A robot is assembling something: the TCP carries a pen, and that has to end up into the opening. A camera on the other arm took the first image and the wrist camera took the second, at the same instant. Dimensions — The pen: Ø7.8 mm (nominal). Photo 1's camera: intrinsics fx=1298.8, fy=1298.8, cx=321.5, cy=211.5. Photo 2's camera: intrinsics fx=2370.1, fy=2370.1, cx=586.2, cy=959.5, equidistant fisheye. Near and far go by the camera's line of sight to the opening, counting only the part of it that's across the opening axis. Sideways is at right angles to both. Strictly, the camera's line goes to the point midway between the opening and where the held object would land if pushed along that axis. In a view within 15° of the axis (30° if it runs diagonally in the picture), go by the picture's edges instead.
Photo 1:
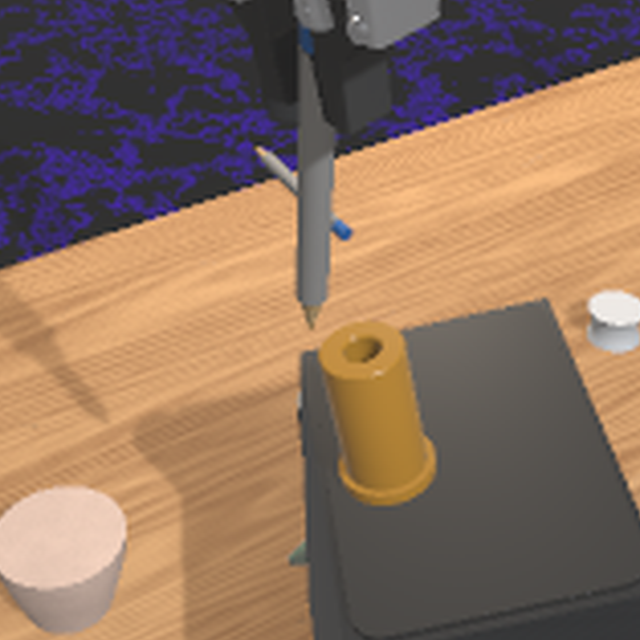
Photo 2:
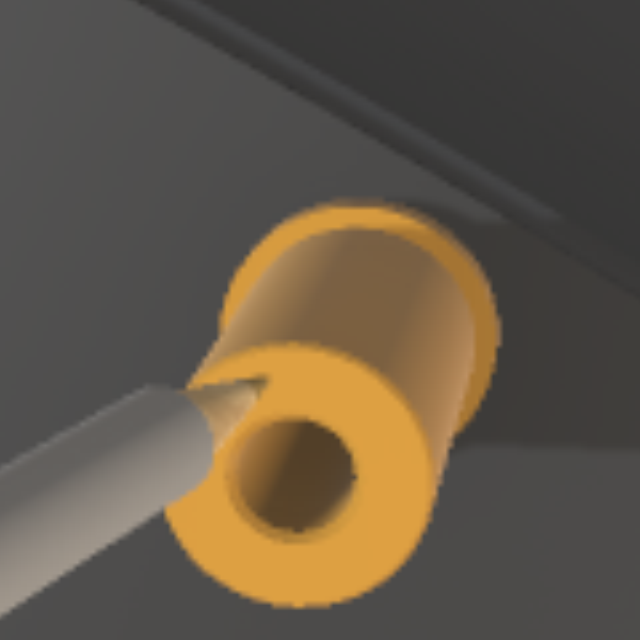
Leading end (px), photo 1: (310, 329)
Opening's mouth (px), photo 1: (361, 348)
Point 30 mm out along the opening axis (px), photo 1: (340, 255)
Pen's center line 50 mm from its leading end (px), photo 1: (315, 194)
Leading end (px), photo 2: (265, 380)
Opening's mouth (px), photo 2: (294, 478)
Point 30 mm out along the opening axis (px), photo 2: (230, 622)
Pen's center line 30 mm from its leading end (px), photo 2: (39, 517)
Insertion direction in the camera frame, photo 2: [0.04, -0.51, 0.86]
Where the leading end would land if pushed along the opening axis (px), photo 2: (295, 327)
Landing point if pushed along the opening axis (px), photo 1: (321, 373)

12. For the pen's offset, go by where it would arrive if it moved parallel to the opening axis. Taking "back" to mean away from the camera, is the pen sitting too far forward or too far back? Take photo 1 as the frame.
too far forward

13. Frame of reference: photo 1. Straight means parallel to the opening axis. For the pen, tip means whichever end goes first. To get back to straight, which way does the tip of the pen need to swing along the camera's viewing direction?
Toward the camera

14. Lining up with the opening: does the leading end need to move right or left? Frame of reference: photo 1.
Right

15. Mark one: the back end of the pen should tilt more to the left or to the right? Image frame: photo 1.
left

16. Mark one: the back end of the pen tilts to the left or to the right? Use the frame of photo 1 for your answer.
right
